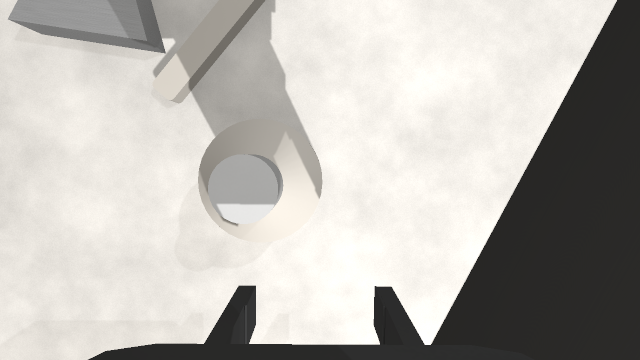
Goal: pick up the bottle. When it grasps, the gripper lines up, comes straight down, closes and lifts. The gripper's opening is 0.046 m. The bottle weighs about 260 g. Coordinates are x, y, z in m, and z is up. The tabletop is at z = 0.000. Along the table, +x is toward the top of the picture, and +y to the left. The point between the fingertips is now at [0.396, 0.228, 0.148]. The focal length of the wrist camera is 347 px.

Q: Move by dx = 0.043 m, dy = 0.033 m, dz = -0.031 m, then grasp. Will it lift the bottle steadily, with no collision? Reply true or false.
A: true

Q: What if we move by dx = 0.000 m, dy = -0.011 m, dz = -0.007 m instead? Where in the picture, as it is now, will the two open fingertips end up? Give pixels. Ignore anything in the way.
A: [286, 297] and [398, 298]

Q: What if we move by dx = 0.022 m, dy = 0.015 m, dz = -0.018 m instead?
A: [228, 238] and [333, 239]

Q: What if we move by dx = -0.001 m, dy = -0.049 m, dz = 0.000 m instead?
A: [380, 306] and [497, 307]

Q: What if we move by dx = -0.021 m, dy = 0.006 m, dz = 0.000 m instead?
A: [241, 357] and [358, 358]
